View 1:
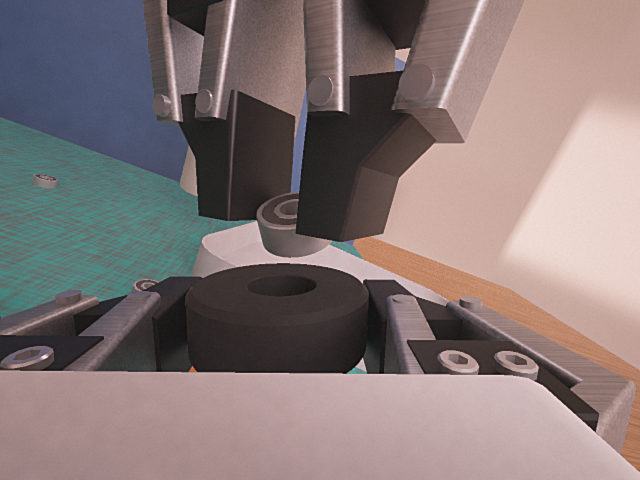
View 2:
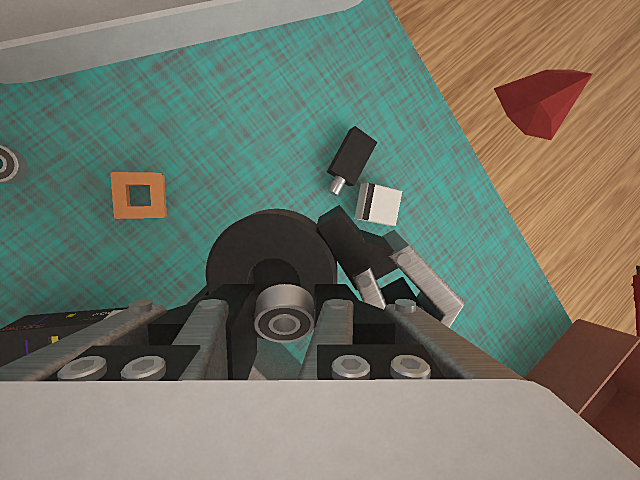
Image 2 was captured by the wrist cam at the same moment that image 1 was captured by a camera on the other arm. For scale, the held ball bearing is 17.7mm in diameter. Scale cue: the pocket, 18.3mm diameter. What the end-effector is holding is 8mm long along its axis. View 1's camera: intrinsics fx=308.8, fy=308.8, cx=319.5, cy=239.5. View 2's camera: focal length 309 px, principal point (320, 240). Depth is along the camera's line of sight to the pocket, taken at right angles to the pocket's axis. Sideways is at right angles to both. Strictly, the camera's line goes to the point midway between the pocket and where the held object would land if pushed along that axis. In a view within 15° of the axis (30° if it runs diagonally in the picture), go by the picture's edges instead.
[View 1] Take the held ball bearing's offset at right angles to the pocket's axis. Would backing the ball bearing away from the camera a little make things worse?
No
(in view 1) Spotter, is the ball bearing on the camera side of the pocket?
Yes
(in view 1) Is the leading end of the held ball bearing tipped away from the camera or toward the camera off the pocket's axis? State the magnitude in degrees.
Away, 24.1 degrees
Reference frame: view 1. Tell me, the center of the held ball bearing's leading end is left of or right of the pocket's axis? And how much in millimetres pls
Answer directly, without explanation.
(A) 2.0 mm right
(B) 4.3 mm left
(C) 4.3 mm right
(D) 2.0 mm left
C
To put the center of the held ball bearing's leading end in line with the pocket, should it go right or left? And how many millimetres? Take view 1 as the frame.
Left, 4.3 mm
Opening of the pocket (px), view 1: (281, 284)
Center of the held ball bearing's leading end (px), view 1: (298, 235)
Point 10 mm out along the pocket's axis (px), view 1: (281, 247)
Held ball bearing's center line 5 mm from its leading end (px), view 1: (295, 218)
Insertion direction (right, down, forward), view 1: [-0.02, 0.99, 0.16]
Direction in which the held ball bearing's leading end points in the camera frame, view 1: [0.10, 0.82, 0.56]
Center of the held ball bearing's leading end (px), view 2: (285, 304)
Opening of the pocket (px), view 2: (273, 283)
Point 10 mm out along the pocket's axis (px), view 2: (267, 294)
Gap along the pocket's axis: 13.8 mm
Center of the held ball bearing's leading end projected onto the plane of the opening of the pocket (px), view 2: (291, 288)
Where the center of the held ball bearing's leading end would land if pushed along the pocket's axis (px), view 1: (298, 289)
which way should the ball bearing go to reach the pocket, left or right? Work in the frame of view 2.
left
